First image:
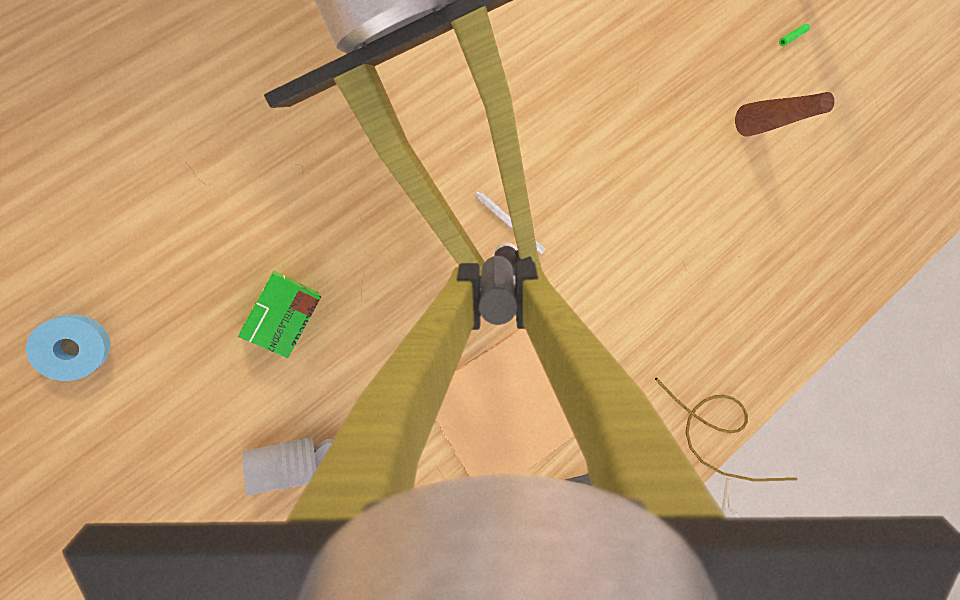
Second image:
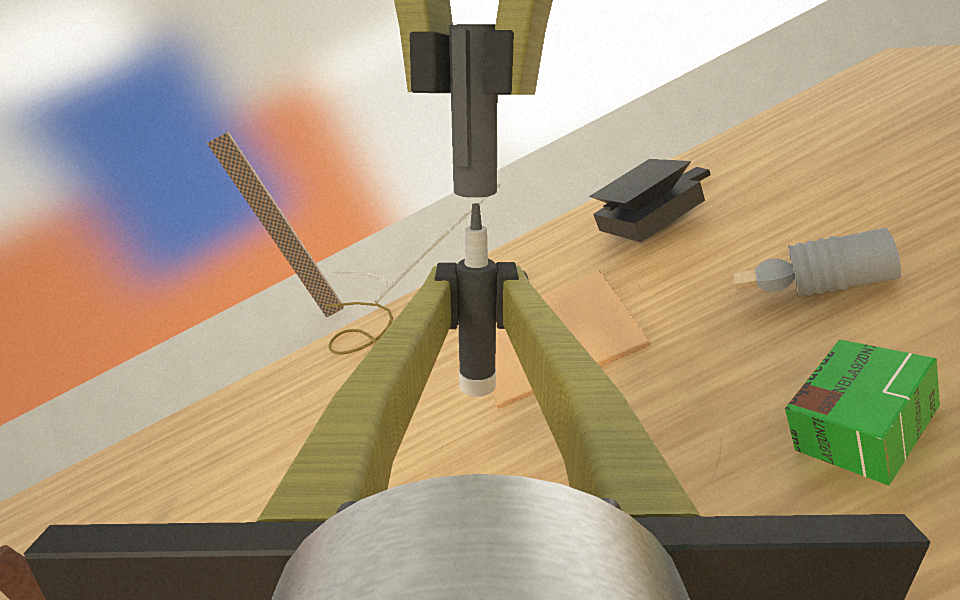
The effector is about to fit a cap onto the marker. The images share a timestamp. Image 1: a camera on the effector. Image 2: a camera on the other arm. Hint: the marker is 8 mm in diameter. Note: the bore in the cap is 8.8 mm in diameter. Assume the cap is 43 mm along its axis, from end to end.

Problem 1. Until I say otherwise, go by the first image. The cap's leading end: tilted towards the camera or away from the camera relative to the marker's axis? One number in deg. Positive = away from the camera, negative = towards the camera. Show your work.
Leading end at [497, 270]
30 mm back along its center line: [497, 294]
If it were straight, that would be at [497, 294]
The difference has a component of 0.0 px towards the camera
At about 2.65 px/mm, that's 0.0 / 2.65 = 0.0 mm
Its rear end leans asin(0.0 / 30) = 0° that way
=> 0
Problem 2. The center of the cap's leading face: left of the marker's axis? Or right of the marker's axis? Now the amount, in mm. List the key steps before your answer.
Leading end at [497, 270], marker at [509, 296]
Gap along the axis ≈ 7.5 mm
Pushed straight on, it lands at [497, 265]
Its miss has a component of 10.9 px left
Scale that way ≈ 2.34 px/mm
Offset = 10.9 / 2.34 = 4.7 mm
=> left, 4.7 mm
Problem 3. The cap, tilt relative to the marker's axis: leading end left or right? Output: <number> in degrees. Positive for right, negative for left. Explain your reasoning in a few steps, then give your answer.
Leading end at [497, 270]
30 mm back along its center line: [497, 294]
If it were straight, that would be at [497, 294]
The difference has a component of 0.0 px left
At about 2.81 px/mm, that's 0.0 / 2.81 = 0.0 mm
Its rear end leans asin(0.0 / 30) = 0° that way
=> 0
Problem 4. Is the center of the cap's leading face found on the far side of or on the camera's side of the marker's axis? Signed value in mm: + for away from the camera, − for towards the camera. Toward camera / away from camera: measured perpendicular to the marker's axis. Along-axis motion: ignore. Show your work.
The first image: leading end at [497, 270], marker at [509, 296]
The second image: leading end at [475, 192], marker at [475, 204]
Let g be the gap along the axis, d the offset away from the first image's camera, and s the offset to the right in the first image
s ≈ -4.7 mm
In the first image it looks -10.9 mm out along the axis: 0.33 g + 0.94 d + 0.03 s = -10.9
In the second image it looks 3.4 mm out along the axis: 0.96 g + 0.25 d + 0.08 s = 3.4
Solving: g = 7.6 mm, d = -14.1 mm
=> -14.1
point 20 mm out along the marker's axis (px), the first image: [511, 312]
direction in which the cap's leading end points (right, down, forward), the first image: [0.02, -0.34, 0.94]
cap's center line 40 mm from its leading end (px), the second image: [473, 39]
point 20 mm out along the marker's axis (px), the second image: [475, 140]
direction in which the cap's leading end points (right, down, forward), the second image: [0.01, 0.90, 0.43]
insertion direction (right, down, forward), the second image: [0.01, 0.90, 0.43]
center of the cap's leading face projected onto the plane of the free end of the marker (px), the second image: [475, 217]
